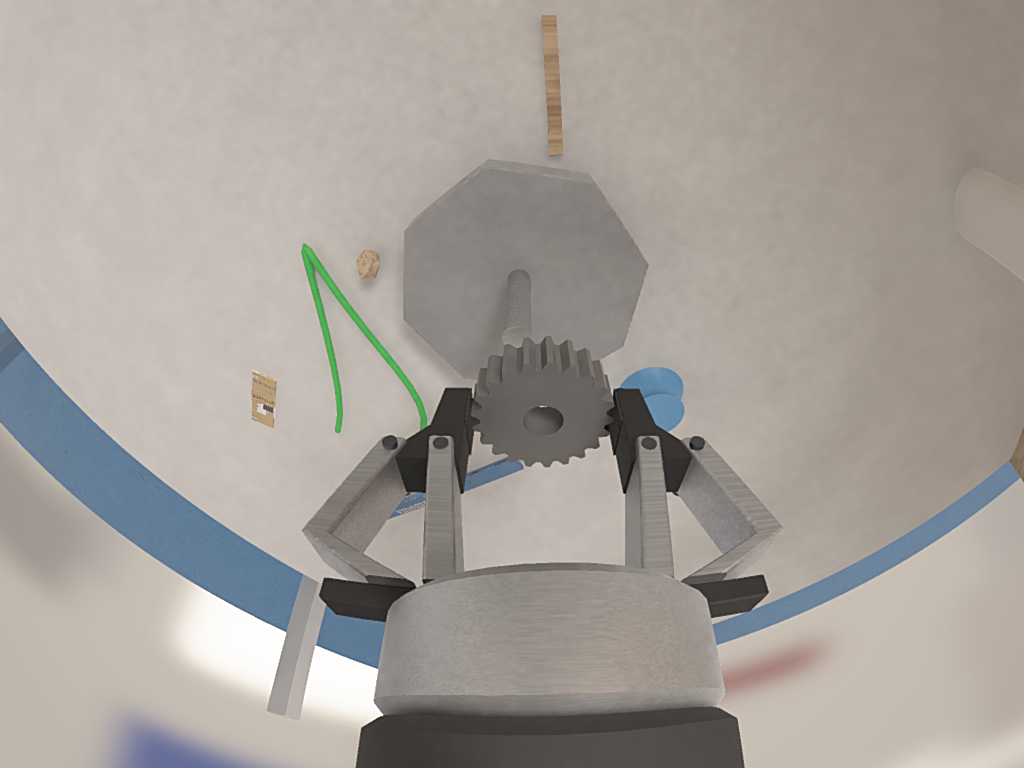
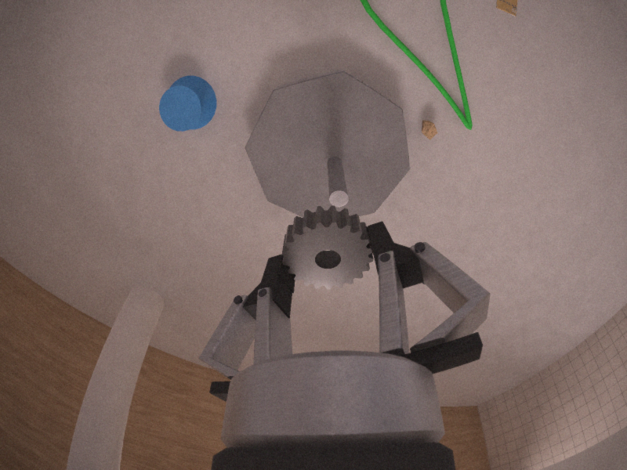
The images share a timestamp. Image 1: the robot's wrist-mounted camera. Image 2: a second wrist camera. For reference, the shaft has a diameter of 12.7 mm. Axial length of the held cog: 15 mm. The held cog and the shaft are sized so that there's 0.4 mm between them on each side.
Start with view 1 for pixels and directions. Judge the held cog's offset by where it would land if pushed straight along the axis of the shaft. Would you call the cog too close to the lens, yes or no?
Yes
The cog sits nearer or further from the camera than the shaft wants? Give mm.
Nearer, 1.3 mm.
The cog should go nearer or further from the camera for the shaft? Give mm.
Further, 1.3 mm.
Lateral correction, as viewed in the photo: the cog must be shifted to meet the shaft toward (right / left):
Left
